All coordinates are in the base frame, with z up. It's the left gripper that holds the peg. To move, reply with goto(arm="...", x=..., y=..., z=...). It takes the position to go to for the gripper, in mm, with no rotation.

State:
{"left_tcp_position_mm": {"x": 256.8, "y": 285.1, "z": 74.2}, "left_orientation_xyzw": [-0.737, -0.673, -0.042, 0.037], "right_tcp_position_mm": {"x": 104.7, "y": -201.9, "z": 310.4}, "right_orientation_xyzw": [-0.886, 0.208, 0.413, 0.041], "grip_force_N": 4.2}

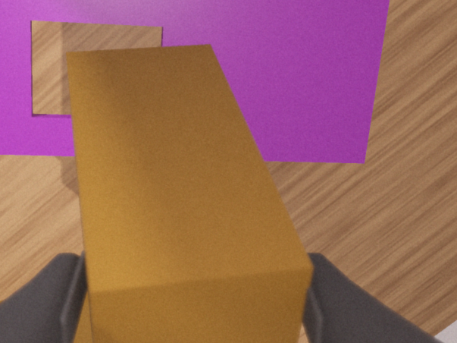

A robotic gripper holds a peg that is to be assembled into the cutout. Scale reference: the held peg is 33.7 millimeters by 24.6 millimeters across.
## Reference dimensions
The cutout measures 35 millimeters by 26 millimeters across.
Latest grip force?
4.2 N
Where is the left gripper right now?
{"x": 256.8, "y": 285.1, "z": 74.2}
